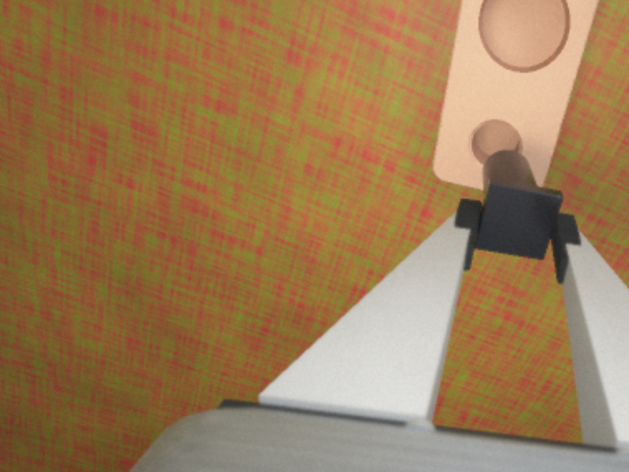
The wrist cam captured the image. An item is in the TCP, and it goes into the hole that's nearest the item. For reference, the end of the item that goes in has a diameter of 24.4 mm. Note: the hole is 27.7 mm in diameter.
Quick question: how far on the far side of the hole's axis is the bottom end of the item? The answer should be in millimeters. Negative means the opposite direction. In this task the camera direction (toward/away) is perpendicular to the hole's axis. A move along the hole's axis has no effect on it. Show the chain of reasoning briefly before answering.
Leading end at [506, 173], hole at [495, 146]
Gap along the axis ≈ 38.3 mm
Pushed straight in, it lands at [508, 150]
Its miss has a component of 2.2 px farther from the camera
Scale that way ≈ 1.68 px/mm
Offset = 2.2 / 1.68 = 1.3 mm
So: 1.3
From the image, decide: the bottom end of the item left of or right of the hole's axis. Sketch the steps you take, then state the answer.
Leading end at [506, 173], hole at [495, 146]
Gap along the axis ≈ 38.3 mm
Pushed straight in, it lands at [508, 150]
Its miss has a component of 13.4 px right
Scale that way ≈ 1.73 px/mm
Offset = 13.4 / 1.73 = 7.7 mm
So: Right
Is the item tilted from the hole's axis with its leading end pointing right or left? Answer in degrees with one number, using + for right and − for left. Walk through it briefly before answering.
Leading end at [506, 173]
50 mm back along its center line: [516, 217]
If it were straight, that would be at [503, 216]
The difference has a component of 13.8 px right
At about 2.53 px/mm, that's 13.8 / 2.53 = 5.5 mm
Its rear end leans asin(5.5 / 50) = 6° that way, so its leading end points left
So: -6
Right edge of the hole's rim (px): [518, 149]
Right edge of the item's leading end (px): [530, 175]
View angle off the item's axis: 21°
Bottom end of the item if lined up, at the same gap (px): [491, 168]
